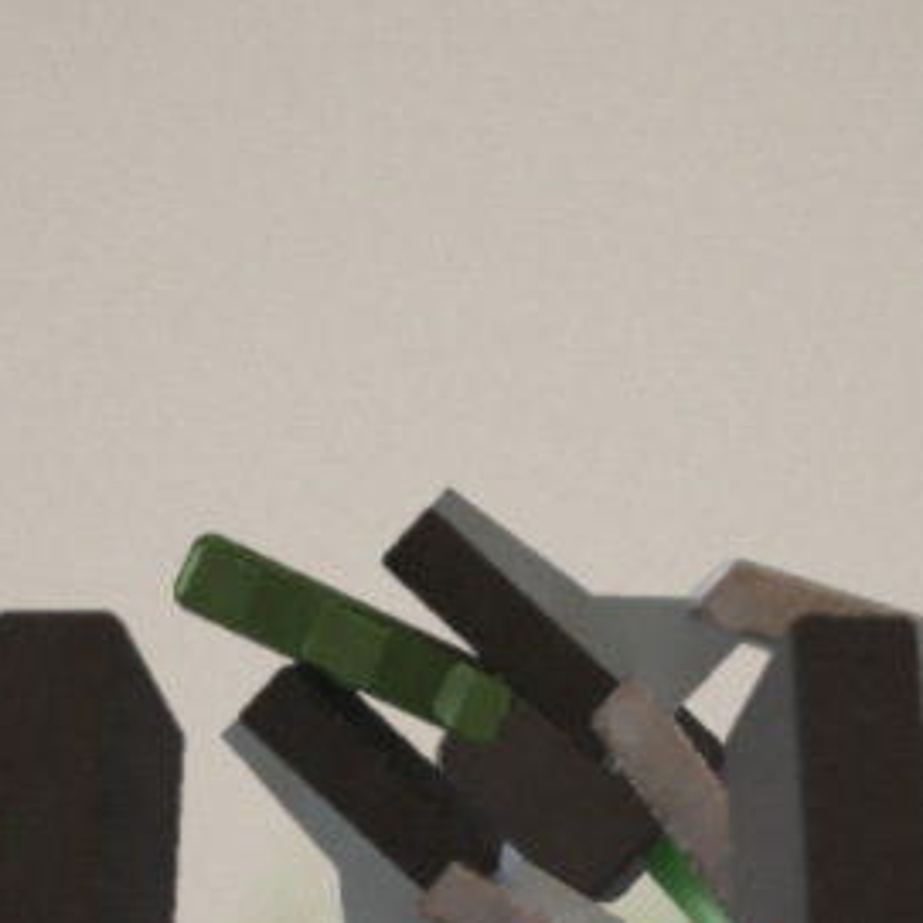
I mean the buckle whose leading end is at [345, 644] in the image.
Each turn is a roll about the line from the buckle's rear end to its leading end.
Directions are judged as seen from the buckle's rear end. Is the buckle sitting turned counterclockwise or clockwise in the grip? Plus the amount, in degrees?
18° clockwise

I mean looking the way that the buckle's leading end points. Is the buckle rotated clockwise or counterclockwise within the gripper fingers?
clockwise

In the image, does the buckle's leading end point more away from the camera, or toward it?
toward

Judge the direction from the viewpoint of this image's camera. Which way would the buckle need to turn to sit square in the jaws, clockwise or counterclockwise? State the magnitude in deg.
18° clockwise

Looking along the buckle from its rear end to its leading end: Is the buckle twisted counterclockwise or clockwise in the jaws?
clockwise
